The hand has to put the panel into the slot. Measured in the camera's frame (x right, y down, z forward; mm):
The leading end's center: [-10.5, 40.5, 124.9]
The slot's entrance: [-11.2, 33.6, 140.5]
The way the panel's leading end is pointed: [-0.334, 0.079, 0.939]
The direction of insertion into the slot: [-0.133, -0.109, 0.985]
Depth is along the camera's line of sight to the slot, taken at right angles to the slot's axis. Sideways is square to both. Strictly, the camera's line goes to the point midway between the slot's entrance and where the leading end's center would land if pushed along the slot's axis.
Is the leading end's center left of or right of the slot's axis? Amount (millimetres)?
left, 2 mm
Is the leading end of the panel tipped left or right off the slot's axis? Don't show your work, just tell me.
left
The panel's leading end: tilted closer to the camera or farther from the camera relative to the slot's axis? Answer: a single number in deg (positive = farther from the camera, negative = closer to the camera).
9
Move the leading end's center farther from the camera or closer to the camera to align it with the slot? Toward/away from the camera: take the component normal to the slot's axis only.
closer
